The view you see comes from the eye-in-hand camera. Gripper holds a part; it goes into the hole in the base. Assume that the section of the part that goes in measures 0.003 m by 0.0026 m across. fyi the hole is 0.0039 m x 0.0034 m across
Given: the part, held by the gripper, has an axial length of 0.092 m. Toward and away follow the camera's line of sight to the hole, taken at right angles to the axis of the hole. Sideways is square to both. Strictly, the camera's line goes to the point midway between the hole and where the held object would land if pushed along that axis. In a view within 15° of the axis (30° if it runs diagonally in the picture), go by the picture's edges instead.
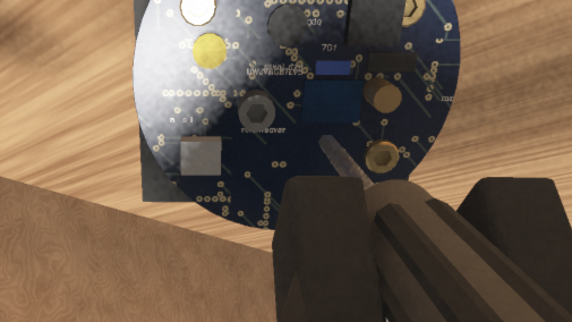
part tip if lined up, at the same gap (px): (258, 116)

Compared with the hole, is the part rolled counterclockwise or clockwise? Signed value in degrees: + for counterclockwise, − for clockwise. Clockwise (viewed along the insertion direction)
0.0
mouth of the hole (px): (257, 113)

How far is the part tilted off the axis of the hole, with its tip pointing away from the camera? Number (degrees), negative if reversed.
1.4

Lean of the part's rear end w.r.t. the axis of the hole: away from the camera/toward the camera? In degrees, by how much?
toward, 1.4 degrees

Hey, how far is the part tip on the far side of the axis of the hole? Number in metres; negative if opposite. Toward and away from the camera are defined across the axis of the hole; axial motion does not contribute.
0.010

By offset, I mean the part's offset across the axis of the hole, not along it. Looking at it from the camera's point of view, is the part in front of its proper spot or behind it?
behind
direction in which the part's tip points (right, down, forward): [0.01, -0.43, 0.90]
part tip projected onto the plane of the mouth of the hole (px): (324, 138)
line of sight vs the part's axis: 19.5 degrees
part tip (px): (326, 141)

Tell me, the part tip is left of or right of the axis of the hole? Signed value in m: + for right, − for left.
0.009

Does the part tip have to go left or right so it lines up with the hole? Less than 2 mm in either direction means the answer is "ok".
left
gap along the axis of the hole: 0.002 m
